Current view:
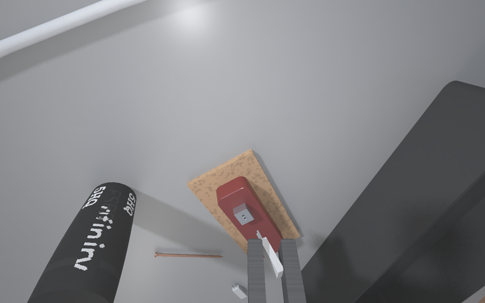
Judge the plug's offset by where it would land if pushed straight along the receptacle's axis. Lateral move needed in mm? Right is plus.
-4.6 mm

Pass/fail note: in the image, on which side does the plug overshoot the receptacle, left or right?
Right

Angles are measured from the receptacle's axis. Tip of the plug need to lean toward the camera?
No

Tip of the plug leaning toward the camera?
Yes

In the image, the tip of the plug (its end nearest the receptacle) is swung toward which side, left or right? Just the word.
left

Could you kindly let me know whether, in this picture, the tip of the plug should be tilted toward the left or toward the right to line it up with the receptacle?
The tip should be tilted toward the right.
